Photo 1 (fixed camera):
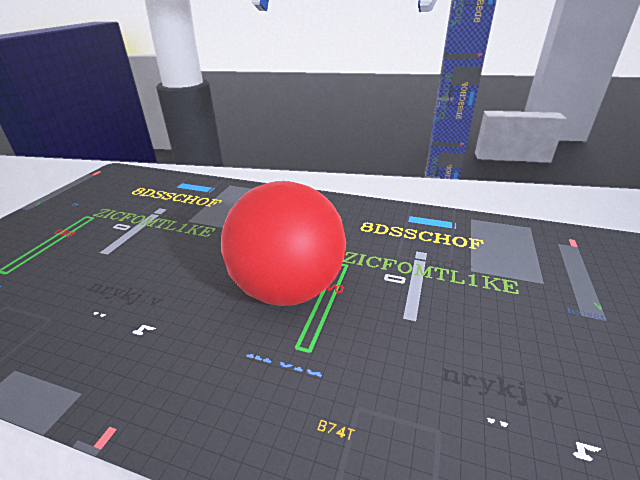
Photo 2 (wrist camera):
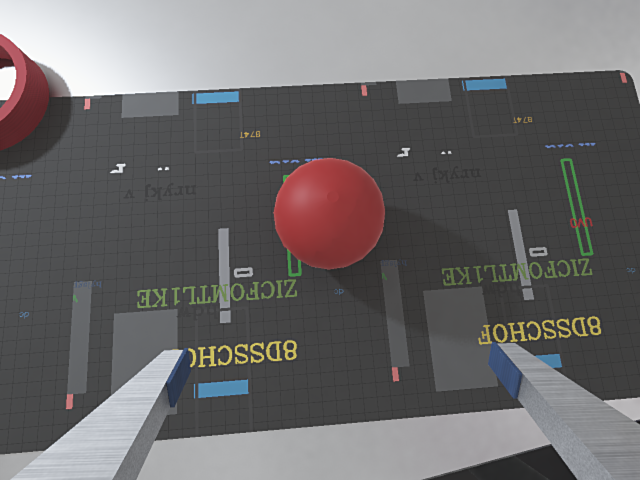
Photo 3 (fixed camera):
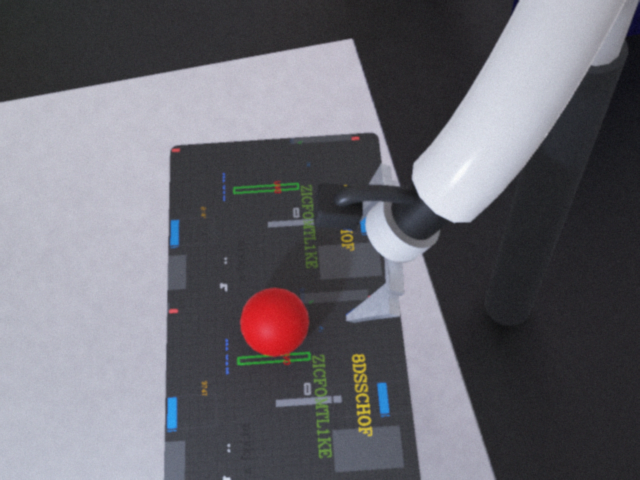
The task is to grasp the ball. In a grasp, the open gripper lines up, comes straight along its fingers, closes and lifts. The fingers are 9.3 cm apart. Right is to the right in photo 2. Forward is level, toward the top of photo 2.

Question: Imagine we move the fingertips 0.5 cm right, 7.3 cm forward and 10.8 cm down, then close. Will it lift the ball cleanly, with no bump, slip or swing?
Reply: Yes.

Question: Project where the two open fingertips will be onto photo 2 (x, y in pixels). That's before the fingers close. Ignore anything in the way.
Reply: (260, 219) and (405, 217)

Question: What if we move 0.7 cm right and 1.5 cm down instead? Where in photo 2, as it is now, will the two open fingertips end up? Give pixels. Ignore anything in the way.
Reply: (223, 354) and (488, 348)

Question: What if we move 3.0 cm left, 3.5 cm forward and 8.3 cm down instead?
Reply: (188, 274) and (357, 272)

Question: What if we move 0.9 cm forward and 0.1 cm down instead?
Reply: (192, 328) and (485, 322)

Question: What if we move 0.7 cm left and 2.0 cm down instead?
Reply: (187, 352) and (442, 347)
